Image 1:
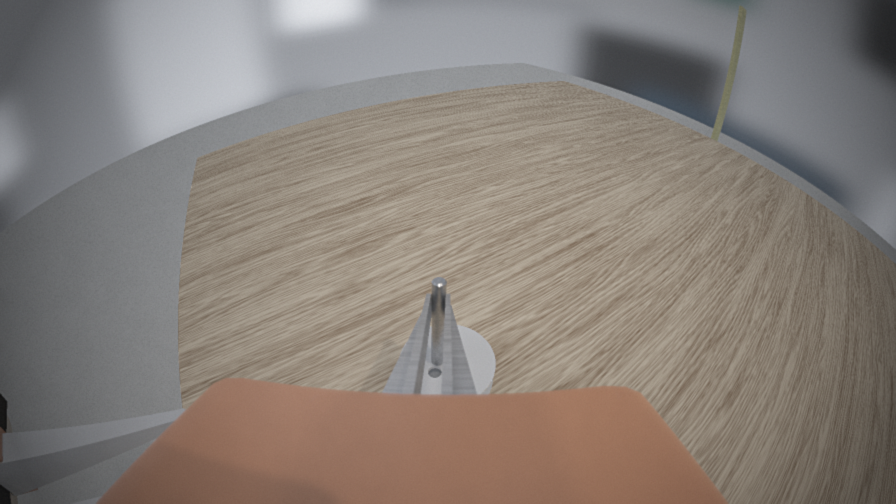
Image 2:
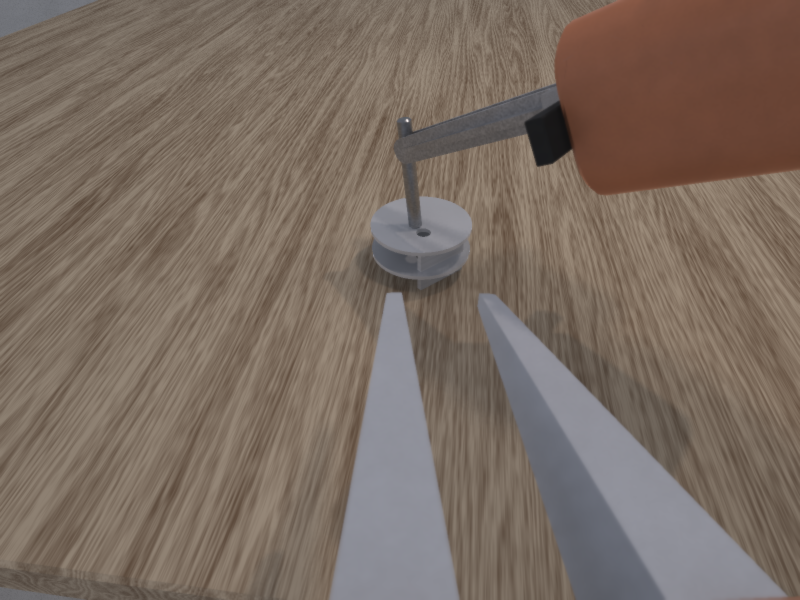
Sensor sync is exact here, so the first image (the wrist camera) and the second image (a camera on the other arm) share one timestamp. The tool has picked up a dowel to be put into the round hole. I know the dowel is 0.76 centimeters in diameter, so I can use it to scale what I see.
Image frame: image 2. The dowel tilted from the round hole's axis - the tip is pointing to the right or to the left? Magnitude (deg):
right, 6°
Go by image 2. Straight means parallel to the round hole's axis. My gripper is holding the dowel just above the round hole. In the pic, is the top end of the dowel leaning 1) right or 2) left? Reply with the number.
2
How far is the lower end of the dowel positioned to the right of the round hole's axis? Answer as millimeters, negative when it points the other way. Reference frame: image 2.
-4.5
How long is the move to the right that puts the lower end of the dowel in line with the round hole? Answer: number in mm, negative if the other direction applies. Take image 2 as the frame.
4.5
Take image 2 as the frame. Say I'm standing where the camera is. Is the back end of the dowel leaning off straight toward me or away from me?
Away
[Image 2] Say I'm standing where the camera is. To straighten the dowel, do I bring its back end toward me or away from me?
Toward
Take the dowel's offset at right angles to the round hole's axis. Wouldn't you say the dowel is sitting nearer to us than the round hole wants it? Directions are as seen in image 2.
No
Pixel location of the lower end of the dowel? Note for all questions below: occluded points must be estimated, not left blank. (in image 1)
[437, 361]
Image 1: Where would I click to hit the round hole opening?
[434, 371]
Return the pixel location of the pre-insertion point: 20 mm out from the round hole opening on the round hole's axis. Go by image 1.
[433, 353]
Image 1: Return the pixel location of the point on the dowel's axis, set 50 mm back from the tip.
[438, 296]
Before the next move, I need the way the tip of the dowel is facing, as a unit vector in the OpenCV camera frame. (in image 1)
[-0.04, 0.86, 0.50]
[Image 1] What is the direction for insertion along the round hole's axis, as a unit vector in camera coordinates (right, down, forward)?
[0.00, 0.77, 0.64]
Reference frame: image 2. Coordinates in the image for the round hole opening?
[423, 232]
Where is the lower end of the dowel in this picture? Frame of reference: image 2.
[415, 226]
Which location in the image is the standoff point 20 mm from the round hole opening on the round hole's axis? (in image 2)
[423, 201]
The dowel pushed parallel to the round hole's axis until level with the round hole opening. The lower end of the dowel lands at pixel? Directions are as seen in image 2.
[415, 227]
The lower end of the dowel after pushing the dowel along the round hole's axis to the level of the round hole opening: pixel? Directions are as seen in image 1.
[437, 362]
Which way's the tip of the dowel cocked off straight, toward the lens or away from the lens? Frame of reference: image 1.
Toward
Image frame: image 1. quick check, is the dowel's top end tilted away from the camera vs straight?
yes
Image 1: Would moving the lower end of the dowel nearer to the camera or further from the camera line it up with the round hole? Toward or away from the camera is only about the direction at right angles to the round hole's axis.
nearer
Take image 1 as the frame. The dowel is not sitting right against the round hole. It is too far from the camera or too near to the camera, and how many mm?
Too far from the camera, by 6.8 mm.
